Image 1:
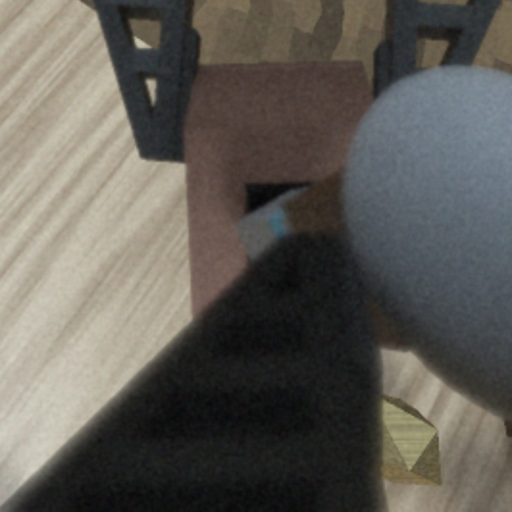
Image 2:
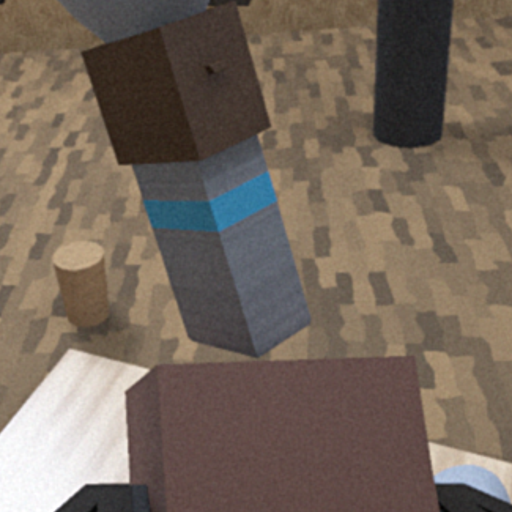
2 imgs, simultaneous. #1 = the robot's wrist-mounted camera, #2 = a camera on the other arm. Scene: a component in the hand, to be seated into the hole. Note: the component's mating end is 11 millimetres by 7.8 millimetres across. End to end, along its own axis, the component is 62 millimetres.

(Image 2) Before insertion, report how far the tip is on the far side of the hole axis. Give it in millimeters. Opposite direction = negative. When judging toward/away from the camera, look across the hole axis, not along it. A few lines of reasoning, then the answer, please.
Image 2: tip at (249, 333), hole at (249, 375)
Image 1: tip at (282, 251), hole at (285, 231)
Let g be the gap along the axis, d the offset away from image 2's camera, and s the offset to the right in image 2
s ≈ 0.4 mm
In image 2 it looks 4.4 mm out along the axis: 1.0 g - 0.09 d = 4.4
In image 1 it looks 2.2 mm out along the axis: 0.45 g + 0.85 d - 0.25 s = 2.2
Solving: g = 4.4 mm, d = 0.4 mm
So: 0.4

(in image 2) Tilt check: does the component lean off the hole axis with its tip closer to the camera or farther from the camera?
farther

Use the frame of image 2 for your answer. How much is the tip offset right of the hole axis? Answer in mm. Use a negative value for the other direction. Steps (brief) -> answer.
Tip at (249, 333), hole at (249, 375)
Gap along the axis ≈ 4.4 mm
Pushed straight in, it lands at (253, 375)
Its miss has a component of 3.7 px right
Scale that way ≈ 9.79 px/mm
Offset = 3.7 / 9.79 = 0.4 mm
So: 0.4

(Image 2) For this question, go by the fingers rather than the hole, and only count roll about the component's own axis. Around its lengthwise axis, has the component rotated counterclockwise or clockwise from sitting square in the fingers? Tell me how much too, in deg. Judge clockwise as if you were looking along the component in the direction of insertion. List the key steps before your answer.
Across its tip, its midline runs from (223, 349) to (273, 318)
Square in the fingers, that would run from (215, 345) to (282, 321)
So it's rolled about 27° counterclockwise
So: 27° counterclockwise

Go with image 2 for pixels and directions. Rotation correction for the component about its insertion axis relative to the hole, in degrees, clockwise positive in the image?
+23
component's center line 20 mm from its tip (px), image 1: (349, 248)
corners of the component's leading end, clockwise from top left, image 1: (234, 225), (288, 194), (330, 277), (277, 310)
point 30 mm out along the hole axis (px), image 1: (293, 390)
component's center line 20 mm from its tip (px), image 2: (193, 155)
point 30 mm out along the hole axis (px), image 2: (223, 110)
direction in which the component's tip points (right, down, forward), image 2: [0.32, 0.92, 0.21]
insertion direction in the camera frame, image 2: [0.04, 0.96, -0.29]
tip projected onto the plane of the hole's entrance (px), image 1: (282, 233)

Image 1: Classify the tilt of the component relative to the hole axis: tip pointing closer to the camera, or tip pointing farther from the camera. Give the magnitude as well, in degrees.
28° farther

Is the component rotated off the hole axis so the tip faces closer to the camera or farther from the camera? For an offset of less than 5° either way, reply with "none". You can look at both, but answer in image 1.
farther

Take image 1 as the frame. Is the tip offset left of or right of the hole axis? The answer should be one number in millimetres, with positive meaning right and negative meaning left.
-0.4

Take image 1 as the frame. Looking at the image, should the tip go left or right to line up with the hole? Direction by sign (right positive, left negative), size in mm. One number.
0.4
